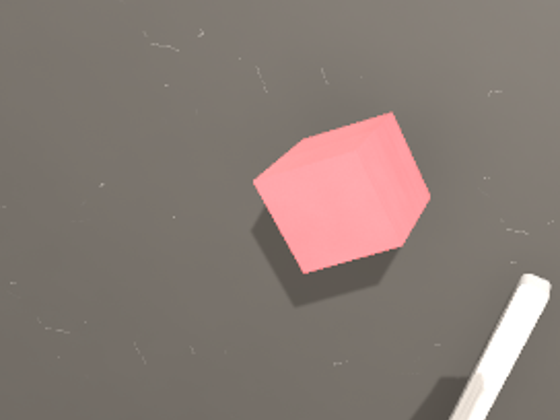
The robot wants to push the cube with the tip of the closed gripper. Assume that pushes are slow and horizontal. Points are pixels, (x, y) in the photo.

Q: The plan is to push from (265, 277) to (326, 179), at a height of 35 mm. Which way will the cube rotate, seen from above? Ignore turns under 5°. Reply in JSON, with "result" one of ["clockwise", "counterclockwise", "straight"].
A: {"result": "clockwise"}
